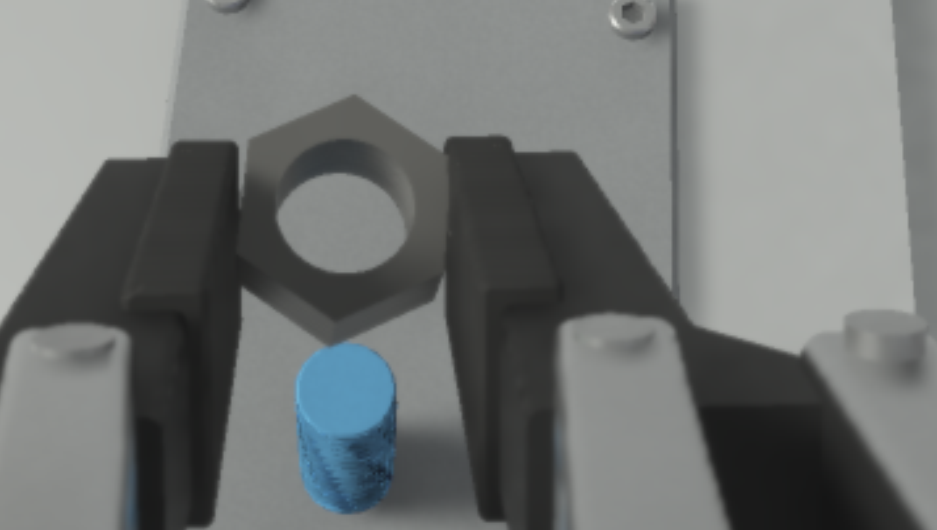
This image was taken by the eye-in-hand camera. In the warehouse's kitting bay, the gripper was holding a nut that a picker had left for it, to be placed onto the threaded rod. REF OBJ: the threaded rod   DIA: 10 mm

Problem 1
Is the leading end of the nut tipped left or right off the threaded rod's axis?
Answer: left
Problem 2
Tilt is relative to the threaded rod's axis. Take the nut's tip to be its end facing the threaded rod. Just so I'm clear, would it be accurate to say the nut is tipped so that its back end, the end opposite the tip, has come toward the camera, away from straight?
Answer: Yes
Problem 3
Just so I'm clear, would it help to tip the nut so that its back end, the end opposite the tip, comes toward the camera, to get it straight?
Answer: No
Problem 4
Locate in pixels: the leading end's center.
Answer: [339, 236]
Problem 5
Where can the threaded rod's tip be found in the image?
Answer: [346, 388]
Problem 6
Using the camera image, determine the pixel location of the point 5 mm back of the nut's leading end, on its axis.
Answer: [342, 218]
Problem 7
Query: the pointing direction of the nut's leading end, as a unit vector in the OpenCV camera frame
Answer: [-0.08, 0.41, 0.91]
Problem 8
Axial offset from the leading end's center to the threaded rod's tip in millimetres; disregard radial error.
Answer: 35 mm
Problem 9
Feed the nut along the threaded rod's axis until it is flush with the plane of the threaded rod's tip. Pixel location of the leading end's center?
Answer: [342, 395]
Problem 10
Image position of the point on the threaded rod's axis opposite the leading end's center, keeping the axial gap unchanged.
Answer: [344, 229]
